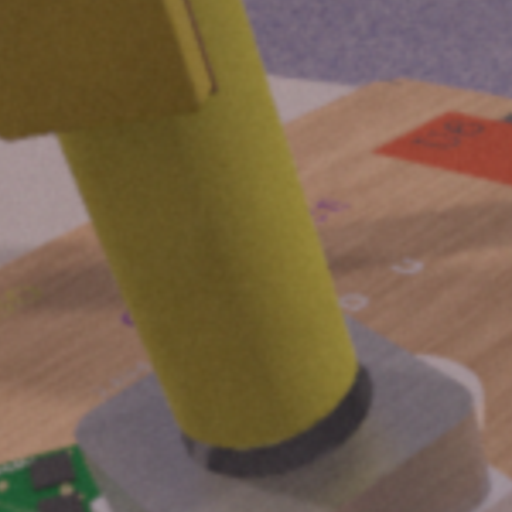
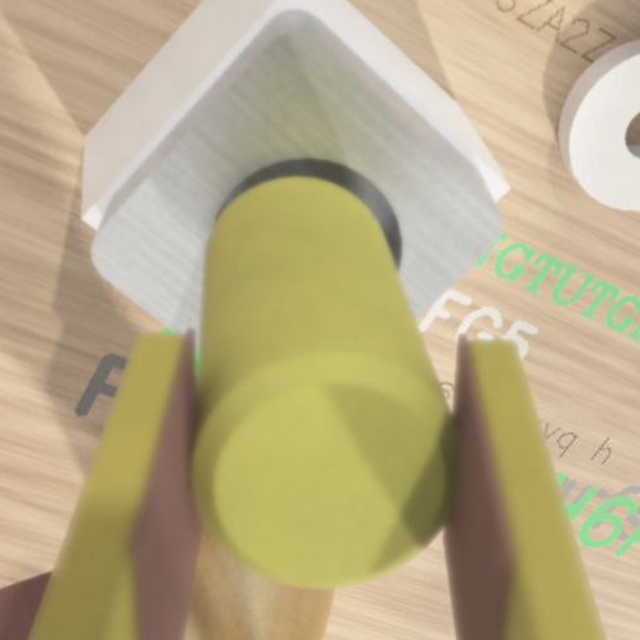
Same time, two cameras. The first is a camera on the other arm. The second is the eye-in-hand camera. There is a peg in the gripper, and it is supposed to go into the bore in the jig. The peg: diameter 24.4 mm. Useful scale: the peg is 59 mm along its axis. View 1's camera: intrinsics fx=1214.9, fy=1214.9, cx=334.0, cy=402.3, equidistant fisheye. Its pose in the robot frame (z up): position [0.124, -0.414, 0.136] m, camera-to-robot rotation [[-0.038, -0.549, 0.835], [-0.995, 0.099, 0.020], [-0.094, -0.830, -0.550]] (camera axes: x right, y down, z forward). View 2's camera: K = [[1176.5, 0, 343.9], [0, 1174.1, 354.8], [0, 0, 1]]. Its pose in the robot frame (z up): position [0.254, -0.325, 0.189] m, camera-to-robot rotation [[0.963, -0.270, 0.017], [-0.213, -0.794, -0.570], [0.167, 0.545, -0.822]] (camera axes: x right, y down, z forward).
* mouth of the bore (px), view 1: (275, 408)
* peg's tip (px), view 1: (268, 396)
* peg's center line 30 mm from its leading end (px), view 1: (193, 193)
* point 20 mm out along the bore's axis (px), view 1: (233, 284)
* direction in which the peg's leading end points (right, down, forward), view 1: [0.26, 0.78, 0.57]
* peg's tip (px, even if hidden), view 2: (295, 261)
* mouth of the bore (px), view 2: (306, 250)
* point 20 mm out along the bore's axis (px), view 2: (308, 312)
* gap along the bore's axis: 3.3 mm
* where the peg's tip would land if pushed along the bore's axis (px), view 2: (295, 252)
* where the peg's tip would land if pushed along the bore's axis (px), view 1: (275, 415)
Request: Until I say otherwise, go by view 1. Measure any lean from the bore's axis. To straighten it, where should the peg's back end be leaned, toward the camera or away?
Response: It should be leaned toward the camera.
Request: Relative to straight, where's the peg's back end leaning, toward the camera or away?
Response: It's leaning away from the camera.
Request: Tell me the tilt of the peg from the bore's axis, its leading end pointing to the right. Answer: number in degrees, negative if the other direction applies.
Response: 1
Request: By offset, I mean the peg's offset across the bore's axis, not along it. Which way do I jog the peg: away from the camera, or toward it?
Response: away
